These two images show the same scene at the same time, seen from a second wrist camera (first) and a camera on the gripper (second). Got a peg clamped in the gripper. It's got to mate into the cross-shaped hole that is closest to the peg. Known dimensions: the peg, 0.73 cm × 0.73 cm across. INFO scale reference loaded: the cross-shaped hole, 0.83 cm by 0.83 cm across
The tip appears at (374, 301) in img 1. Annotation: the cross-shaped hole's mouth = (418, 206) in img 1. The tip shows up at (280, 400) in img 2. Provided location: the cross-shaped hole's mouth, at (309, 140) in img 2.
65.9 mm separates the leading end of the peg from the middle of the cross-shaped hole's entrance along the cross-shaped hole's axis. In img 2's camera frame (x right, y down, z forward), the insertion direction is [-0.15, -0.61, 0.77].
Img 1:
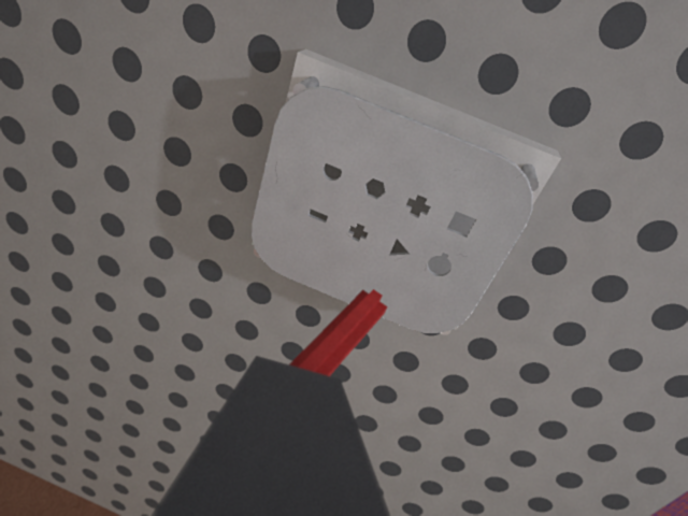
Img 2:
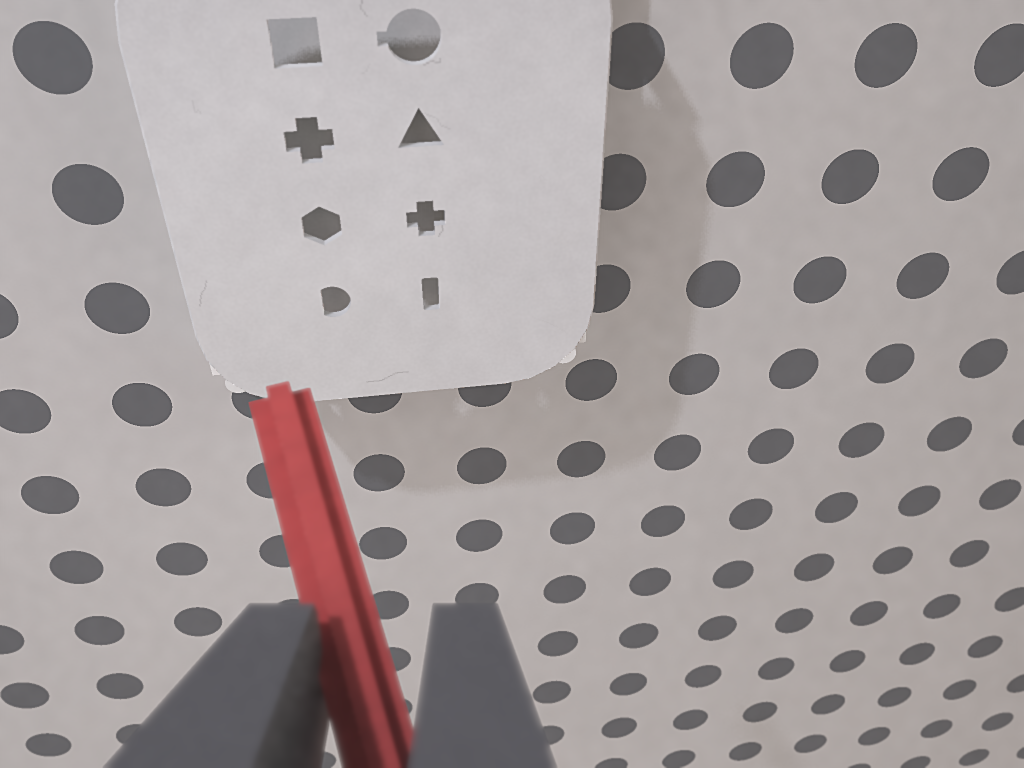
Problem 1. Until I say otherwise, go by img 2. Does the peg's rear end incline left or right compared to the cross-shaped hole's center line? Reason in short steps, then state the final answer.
Tip at (280, 400)
30 mm back along its center line: (345, 631)
If it were straight, that would be at (265, 600)
The difference has a component of 83.5 px right
At about 10.38 px/mm, that's 83.5 / 10.38 = 8.0 mm
Its rear end leans asin(8.0 / 30) = 15° that way, so its tip points left
So: Right
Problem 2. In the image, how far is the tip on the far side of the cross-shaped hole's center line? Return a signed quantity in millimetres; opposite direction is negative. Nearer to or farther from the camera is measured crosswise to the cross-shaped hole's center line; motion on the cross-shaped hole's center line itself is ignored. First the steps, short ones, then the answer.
Img 2: tip at (280, 400), cross-shaped hole at (309, 140)
Img 1: tip at (374, 301), cross-shaped hole at (418, 206)
Let g be the gap along the axis, d the offset away from img 2's camera, and s the offset to the right in img 2
s ≈ -1.6 mm
In img 2 it looks 30.3 mm out along the axis: 0.4 g + 0.92 d + 0.01 s = 30.3
In img 1 it looks 24.1 mm out along the axis: 0.41 g - 0.29 d + 0.86 s = 24.1
Solving: g = 65.3 mm, d = 4.5 mm
So: 4.5
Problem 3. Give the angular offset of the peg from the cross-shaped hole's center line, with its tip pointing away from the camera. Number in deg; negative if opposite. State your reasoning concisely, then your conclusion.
If it were straight, the peg would be seen about 39° from end-on
It's seen about 55° from end-on
Its rear end leans 55 - 39 = 16° farther from the camera, so its tip points closer to the camera
So: -16
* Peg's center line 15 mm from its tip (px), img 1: (338, 339)
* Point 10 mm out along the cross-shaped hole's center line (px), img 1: (414, 218)
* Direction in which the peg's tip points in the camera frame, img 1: [0.56, -0.52, 0.65]
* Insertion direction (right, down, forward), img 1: [0.24, -0.50, 0.83]
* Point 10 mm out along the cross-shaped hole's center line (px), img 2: (307, 165)
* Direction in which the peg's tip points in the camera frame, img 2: [-0.35, -0.78, 0.51]
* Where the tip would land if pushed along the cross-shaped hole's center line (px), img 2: (298, 163)
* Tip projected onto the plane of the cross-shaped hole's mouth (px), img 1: (410, 196)
